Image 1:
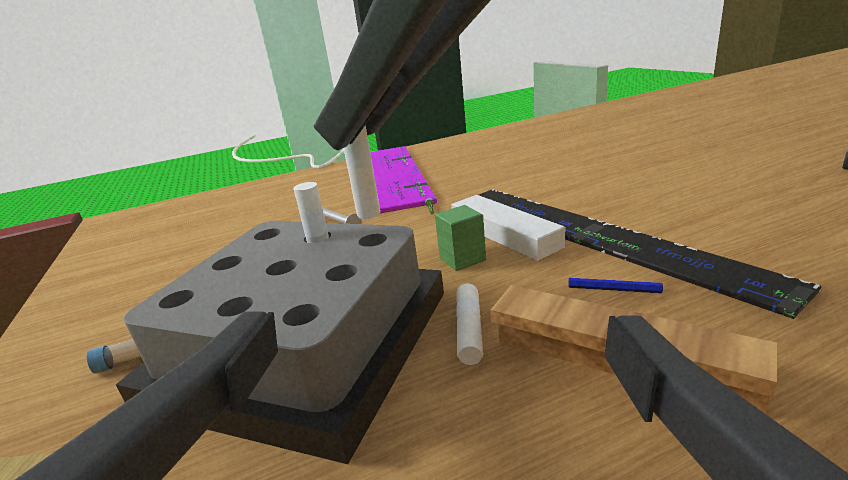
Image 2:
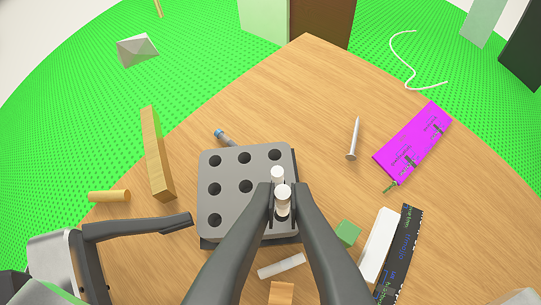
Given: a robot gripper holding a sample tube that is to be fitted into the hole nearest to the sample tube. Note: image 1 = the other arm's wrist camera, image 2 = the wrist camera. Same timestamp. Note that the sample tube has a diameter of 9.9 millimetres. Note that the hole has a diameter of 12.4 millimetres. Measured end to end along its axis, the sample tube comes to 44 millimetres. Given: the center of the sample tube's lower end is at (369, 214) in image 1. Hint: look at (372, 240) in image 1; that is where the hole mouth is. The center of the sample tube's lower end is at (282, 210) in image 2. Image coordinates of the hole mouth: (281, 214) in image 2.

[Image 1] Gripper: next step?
It's lined up and straight, so guide it straight in.
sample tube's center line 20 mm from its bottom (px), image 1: (360, 169)
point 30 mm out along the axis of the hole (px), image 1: (360, 173)
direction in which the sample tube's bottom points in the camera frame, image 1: [0.12, 0.89, 0.43]
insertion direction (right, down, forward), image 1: [0.12, 0.89, 0.43]
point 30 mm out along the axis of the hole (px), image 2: (281, 204)
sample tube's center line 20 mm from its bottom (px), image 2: (282, 203)
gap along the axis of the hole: 11 mm
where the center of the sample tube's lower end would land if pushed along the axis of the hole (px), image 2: (282, 214)
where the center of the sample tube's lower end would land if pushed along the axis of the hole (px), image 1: (373, 239)
